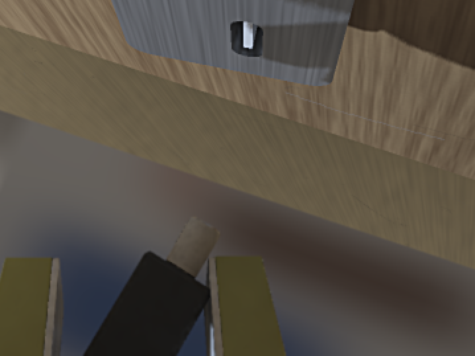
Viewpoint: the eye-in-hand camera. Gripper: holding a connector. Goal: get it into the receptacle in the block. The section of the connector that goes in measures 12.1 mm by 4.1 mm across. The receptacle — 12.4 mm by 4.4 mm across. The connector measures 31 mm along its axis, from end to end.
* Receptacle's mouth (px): (246, 40)
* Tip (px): (204, 227)
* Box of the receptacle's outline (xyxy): [230, 21, 263, 57]
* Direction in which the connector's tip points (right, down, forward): [0.52, -0.81, 0.26]
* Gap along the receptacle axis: 26 mm
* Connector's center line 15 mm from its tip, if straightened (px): (176, 352)

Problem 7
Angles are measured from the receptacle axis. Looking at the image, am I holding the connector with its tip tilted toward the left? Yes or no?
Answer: No

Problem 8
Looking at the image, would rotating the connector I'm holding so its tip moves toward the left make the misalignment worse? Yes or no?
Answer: No

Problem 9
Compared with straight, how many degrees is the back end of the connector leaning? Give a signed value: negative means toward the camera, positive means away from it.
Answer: +3°

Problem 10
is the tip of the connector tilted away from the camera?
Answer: no

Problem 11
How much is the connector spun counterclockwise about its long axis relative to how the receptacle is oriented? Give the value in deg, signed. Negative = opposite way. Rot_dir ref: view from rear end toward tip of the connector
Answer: -7
